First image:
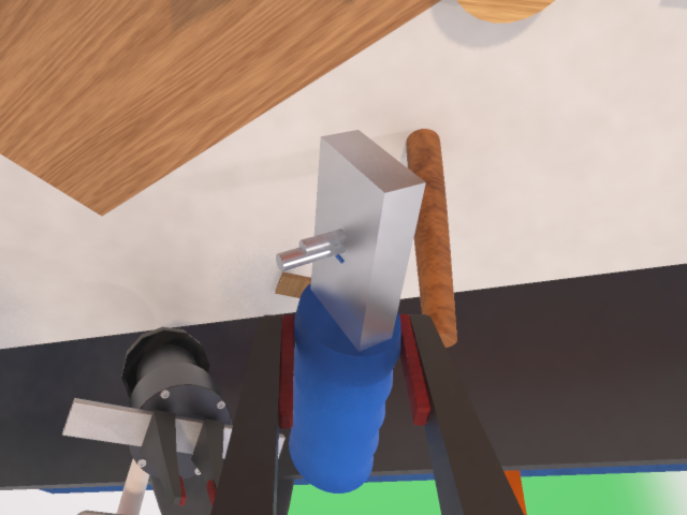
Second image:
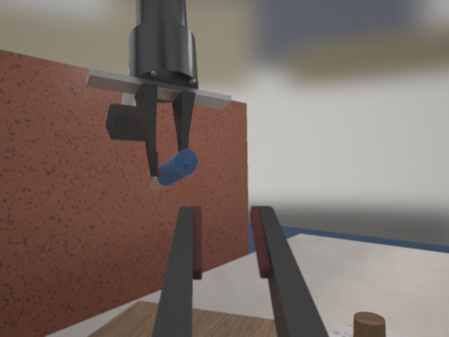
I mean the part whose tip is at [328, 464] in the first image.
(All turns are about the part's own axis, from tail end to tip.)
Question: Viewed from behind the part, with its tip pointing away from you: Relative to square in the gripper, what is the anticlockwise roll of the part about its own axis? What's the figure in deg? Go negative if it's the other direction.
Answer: 27
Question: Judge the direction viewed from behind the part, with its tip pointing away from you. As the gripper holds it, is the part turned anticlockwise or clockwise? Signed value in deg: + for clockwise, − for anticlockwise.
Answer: -27
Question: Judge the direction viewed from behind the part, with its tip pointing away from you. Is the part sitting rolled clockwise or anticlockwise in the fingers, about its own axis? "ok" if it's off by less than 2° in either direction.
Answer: anticlockwise
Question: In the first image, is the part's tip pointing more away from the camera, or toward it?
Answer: away
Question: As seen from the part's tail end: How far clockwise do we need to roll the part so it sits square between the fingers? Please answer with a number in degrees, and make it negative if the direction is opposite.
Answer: 27
